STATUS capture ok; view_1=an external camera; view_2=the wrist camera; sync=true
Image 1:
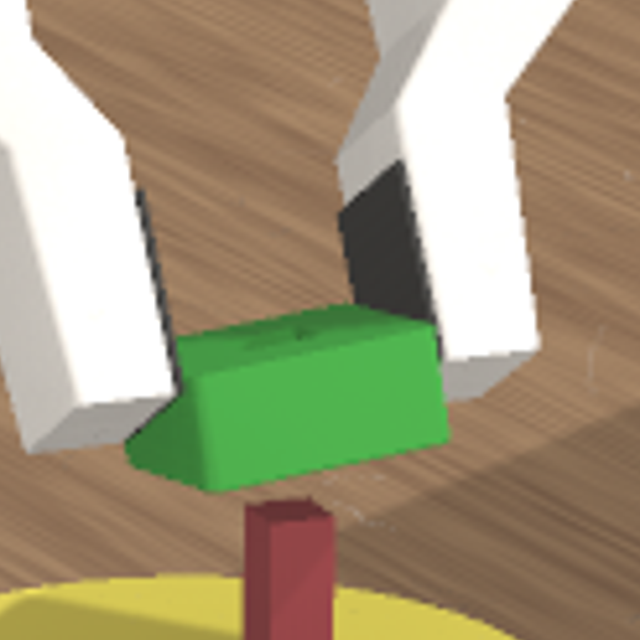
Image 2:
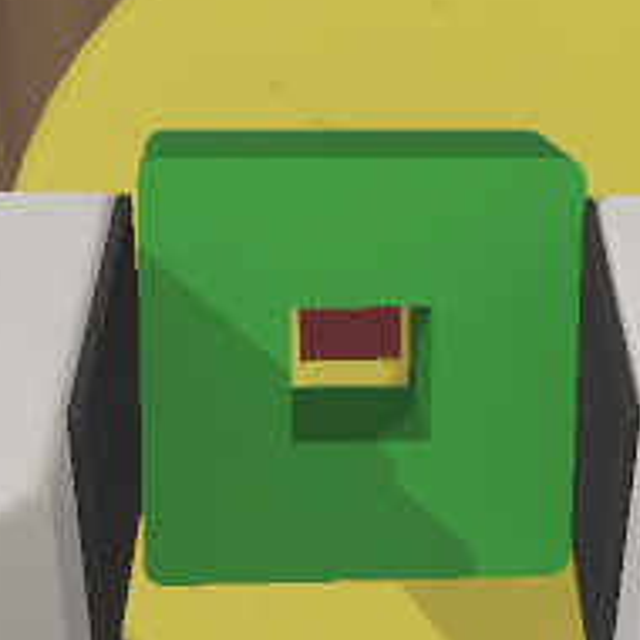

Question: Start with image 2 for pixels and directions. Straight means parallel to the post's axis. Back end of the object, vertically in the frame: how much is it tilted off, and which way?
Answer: 10°, down
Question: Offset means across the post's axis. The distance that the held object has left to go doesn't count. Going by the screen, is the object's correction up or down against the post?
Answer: The correction is up on the screen.
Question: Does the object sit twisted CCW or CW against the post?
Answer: It sits twisted 2° CW.
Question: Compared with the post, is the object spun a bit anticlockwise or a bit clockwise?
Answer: clockwise
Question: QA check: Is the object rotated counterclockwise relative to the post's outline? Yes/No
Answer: No
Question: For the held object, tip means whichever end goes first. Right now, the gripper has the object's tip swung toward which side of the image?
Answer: Left
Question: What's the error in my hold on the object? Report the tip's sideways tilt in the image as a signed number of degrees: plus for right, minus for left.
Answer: -6°
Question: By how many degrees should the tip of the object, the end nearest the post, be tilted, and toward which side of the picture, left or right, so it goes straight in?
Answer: 6° to the right
